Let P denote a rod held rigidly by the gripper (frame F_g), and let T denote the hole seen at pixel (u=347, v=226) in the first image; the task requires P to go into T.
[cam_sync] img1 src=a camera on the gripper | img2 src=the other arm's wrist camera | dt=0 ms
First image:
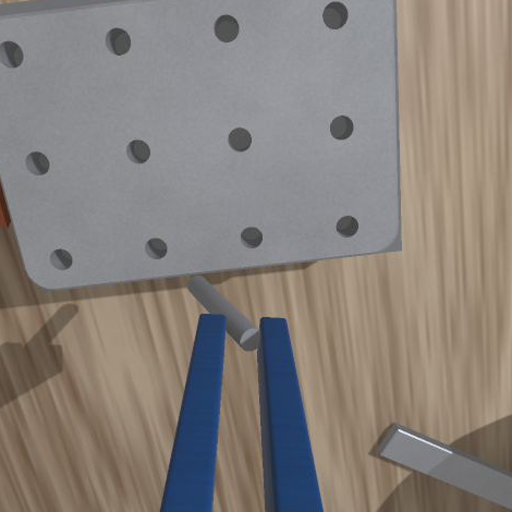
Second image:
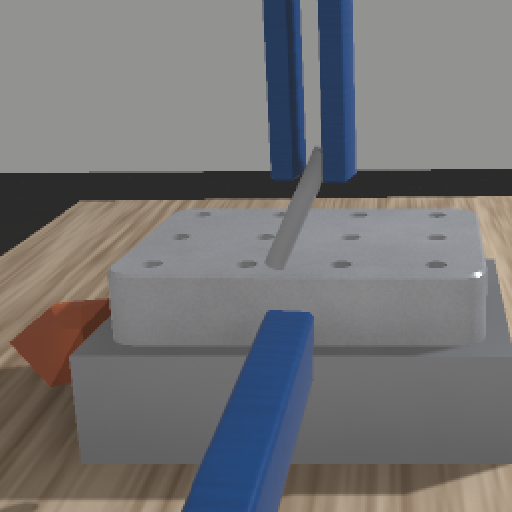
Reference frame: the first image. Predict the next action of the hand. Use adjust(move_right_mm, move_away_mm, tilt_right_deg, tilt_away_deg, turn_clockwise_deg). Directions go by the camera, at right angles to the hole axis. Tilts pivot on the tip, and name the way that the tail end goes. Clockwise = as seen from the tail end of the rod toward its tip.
adjust(43.3, -7.6, -24, -5, 0)
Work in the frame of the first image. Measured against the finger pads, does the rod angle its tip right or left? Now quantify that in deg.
Left, 25°
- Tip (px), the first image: (196, 284)
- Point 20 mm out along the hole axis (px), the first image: (365, 248)
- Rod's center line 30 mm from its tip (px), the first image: (242, 331)
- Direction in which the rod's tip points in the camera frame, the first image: [-0.44, -0.28, 0.85]
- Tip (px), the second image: (274, 264)
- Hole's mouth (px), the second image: (435, 264)
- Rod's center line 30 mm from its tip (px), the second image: (317, 165)
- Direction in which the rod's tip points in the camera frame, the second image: [-0.42, 0.86, 0.27]
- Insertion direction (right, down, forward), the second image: [-0.01, 0.97, 0.25]
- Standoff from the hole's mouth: 3 mm
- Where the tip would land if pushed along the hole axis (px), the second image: (275, 276)
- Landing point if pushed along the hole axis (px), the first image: (198, 280)
